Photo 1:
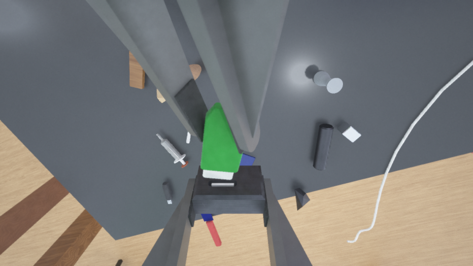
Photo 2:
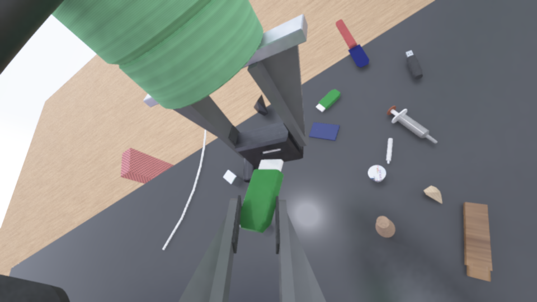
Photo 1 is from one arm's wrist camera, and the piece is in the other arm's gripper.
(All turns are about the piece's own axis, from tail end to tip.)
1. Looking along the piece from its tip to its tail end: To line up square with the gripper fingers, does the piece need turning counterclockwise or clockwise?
counterclockwise
